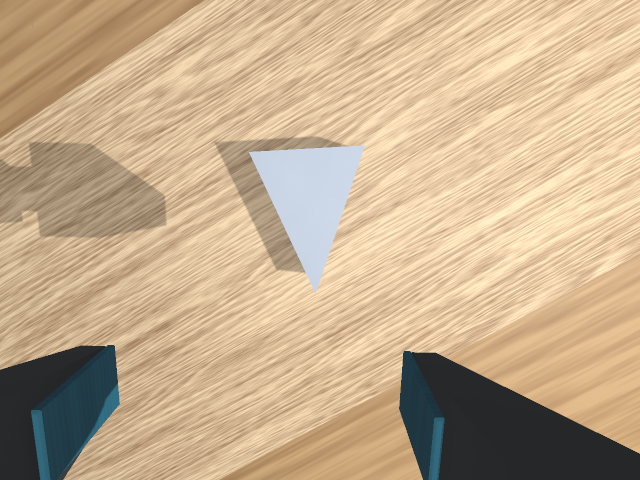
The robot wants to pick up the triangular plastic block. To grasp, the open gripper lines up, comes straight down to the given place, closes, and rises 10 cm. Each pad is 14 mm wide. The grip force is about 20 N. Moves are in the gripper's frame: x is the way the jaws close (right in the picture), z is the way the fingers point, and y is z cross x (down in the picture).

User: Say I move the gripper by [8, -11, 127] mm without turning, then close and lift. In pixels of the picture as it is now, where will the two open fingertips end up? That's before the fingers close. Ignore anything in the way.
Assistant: [251, 230] and [365, 233]

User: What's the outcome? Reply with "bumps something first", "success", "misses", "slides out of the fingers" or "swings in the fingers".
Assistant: success
